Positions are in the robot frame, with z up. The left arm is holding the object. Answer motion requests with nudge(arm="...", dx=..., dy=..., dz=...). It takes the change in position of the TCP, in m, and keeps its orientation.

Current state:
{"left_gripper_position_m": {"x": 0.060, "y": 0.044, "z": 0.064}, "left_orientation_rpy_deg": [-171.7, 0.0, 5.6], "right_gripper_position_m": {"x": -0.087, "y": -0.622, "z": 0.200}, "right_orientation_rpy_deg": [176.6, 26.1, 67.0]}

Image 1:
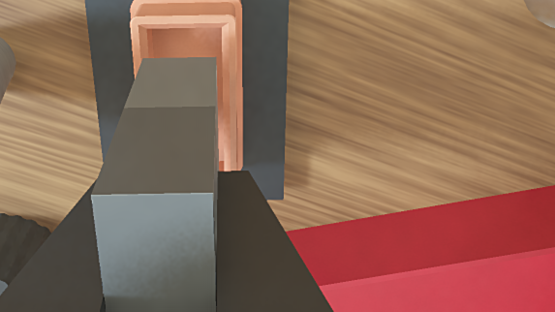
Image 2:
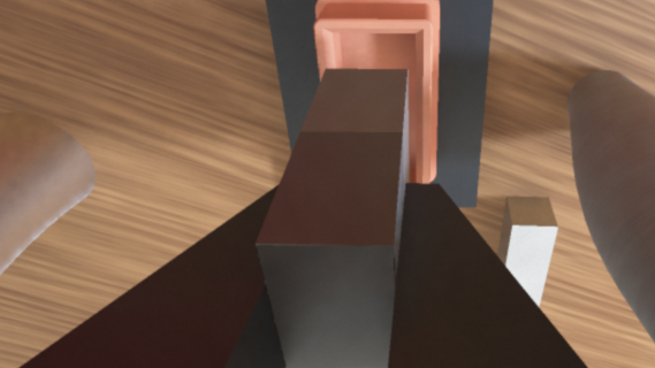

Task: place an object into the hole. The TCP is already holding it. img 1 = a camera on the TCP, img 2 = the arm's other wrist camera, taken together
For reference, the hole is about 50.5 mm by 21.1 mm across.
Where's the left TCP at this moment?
{"x": 0.060, "y": 0.044, "z": 0.064}
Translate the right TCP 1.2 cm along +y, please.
nudge(arm="right", dx=0.000, dy=0.012, dz=0.000)
